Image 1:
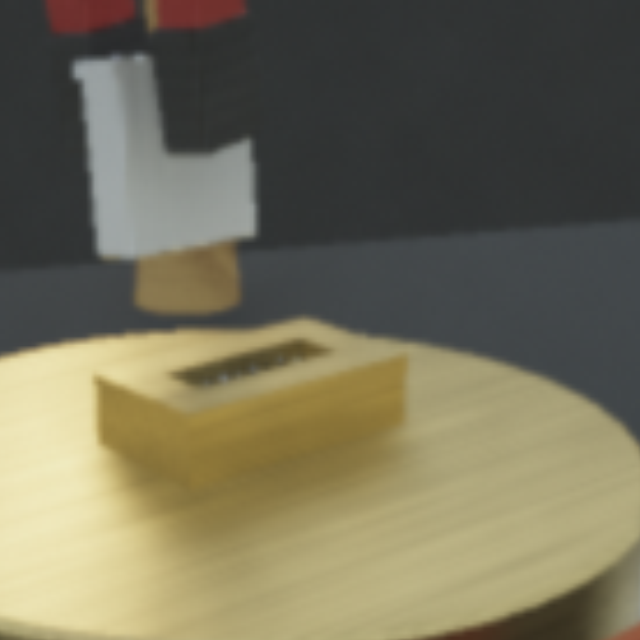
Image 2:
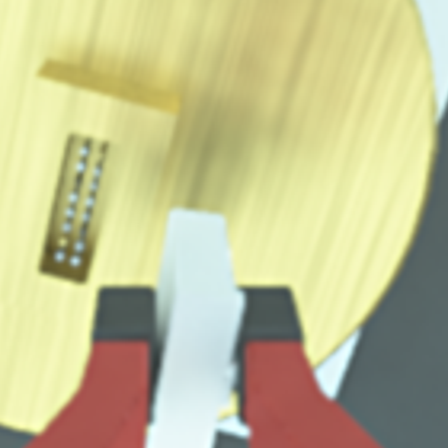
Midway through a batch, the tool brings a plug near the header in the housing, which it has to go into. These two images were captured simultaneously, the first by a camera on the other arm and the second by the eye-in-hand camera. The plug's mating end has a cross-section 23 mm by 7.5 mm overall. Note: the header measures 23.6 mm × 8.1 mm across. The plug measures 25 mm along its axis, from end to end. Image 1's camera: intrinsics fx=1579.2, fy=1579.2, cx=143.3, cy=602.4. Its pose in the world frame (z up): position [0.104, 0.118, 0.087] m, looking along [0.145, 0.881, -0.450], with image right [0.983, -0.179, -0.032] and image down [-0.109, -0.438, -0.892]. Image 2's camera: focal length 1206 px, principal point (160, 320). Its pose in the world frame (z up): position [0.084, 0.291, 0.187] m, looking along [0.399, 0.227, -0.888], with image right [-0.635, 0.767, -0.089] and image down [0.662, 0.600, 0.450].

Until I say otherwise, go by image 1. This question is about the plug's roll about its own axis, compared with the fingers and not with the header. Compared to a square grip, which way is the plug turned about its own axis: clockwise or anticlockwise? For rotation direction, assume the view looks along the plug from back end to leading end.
Clockwise
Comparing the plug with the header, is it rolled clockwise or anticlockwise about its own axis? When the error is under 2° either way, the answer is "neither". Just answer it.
Anticlockwise
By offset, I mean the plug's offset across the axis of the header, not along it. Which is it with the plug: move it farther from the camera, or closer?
Move it closer to the camera, 14.8 mm.
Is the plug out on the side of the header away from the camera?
Yes
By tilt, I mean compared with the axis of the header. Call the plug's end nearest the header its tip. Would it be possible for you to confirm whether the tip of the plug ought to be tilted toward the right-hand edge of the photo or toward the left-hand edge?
It ought to be tilted toward the left-hand edge.
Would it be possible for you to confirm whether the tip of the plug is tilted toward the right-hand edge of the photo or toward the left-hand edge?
It is tilted toward the right-hand edge.
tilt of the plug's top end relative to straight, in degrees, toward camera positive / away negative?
-7°
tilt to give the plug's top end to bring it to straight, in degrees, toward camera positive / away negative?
+7°
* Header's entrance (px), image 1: (251, 362)
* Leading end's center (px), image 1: (178, 245)
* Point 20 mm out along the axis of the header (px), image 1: (251, 210)
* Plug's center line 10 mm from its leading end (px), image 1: (173, 170)
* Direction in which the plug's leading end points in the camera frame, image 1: [0.08, 0.94, 0.34]
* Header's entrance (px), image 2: (78, 211)
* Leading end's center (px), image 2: (183, 284)
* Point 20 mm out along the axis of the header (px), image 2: (55, 266)
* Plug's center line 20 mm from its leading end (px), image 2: (190, 360)
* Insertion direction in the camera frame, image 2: [0.09, -0.45, 0.89]
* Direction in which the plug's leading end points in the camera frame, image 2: [-0.03, -0.51, 0.86]
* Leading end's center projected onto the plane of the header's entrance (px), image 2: (189, 250)
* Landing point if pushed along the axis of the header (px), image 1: (180, 330)
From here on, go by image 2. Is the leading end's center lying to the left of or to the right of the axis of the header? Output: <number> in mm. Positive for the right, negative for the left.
17.6
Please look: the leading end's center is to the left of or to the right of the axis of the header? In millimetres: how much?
Right, 17.6 mm
